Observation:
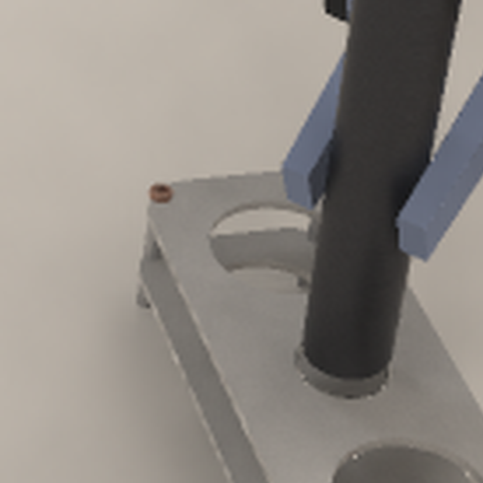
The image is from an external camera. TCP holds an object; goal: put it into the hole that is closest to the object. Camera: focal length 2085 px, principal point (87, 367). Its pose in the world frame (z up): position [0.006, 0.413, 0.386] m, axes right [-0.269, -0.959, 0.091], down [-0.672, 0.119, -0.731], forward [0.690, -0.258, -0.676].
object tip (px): (347, 347)
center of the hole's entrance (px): (343, 363)
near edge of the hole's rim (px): (336, 393)
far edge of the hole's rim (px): (350, 335)
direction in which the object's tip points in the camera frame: [-0.03, 0.70, 0.71]
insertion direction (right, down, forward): [-0.09, 0.73, 0.68]
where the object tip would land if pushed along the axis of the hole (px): (341, 370)
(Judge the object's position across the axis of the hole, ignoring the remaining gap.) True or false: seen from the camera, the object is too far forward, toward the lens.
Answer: True
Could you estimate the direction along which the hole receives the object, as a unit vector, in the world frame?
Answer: [0.00, 0.00, -1.00]
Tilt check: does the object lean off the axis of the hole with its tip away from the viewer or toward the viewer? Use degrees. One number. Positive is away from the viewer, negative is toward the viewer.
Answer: 3
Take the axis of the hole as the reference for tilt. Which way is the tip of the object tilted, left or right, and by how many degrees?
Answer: Right, 3 degrees
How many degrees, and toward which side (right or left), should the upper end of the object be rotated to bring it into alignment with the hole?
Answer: 3° to the right
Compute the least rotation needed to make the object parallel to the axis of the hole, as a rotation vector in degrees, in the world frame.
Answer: [4, 2, 0]
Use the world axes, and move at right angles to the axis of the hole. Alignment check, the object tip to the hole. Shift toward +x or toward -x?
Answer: +x
